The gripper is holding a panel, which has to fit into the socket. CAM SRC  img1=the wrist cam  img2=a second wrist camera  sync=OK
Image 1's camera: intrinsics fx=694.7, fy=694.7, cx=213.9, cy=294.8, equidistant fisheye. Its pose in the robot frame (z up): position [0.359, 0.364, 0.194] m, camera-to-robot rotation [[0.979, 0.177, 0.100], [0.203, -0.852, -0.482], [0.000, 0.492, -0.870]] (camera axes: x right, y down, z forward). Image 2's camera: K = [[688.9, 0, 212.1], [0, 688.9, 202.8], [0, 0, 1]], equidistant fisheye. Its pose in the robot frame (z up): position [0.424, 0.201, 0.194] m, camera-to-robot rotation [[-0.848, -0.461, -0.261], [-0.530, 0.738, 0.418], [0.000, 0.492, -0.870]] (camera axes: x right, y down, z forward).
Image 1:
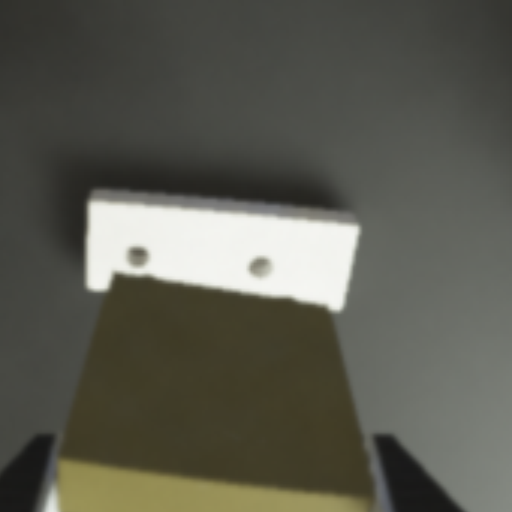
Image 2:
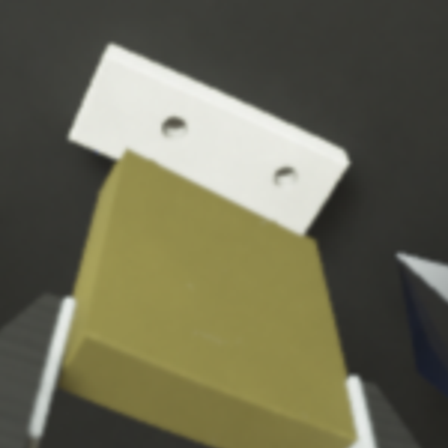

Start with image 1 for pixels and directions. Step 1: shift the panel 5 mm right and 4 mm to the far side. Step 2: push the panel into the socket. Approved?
No. That move goes the wrong way. Turn the panel 4.0 deg counterclockwise, as seen from its rear end. Shift the panel 5 mm left and 4 mm to the far side. Then guide it straight in.

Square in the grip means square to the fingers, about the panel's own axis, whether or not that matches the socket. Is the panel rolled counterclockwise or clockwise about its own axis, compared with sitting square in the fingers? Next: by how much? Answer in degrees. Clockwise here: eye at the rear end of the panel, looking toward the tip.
clockwise, 9.7 deg
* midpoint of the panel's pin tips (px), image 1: (217, 294)
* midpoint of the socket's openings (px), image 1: (199, 262)
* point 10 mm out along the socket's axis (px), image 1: (198, 278)
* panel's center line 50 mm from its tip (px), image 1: (215, 415)
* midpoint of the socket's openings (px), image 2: (231, 153)
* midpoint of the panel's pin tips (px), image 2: (210, 199)
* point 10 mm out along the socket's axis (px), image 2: (232, 168)
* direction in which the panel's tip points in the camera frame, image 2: [-0.01, -0.50, 0.87]
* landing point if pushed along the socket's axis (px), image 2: (210, 157)
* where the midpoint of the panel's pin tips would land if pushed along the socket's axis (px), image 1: (217, 251)
